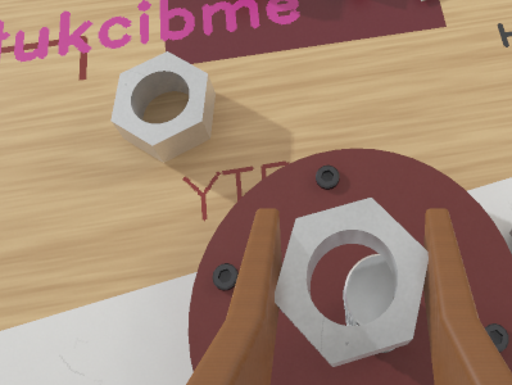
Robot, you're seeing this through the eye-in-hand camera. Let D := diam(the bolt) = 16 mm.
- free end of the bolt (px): x=381, y=291
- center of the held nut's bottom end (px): x=352, y=286
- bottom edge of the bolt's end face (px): x=382, y=330
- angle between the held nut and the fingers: 54.1°
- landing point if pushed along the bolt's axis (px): x=352, y=292
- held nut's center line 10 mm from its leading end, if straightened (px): x=351, y=275
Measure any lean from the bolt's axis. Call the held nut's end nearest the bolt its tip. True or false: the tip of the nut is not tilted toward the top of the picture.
False
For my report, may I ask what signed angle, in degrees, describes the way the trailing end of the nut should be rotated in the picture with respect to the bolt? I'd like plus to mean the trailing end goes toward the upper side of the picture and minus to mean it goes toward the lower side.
+3.7°
